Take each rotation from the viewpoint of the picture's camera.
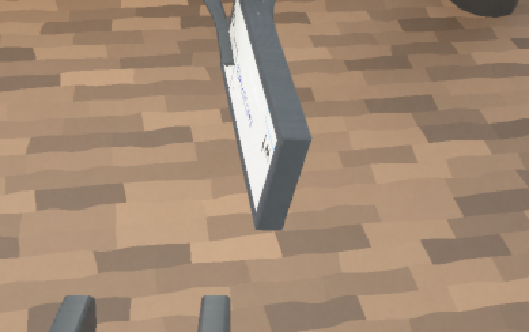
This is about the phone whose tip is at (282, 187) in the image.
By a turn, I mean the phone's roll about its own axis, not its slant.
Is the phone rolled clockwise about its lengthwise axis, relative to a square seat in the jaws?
Yes
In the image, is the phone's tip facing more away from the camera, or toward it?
Toward
